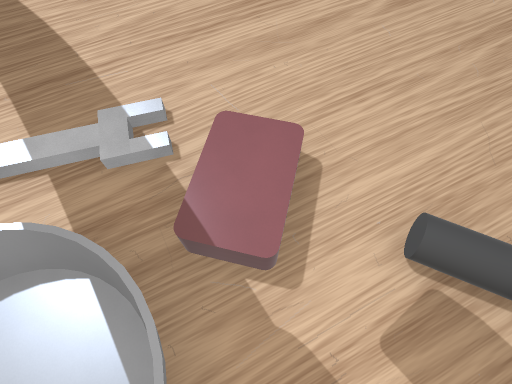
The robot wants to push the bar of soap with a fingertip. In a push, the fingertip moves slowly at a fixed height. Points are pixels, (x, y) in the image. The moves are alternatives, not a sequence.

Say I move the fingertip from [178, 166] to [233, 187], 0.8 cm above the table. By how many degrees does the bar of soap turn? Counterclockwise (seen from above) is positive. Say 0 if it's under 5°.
0

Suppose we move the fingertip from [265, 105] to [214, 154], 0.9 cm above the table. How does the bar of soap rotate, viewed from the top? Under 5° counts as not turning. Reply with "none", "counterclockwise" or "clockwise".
counterclockwise

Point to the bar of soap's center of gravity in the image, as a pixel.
[244, 186]

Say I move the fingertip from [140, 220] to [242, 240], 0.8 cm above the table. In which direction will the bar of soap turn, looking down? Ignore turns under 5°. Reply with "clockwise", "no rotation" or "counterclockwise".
counterclockwise

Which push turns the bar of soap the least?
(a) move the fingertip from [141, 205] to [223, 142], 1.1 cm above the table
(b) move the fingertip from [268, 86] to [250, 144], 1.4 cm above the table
(b)

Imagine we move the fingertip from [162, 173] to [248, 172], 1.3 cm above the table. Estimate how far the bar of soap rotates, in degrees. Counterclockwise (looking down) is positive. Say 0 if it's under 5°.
-23
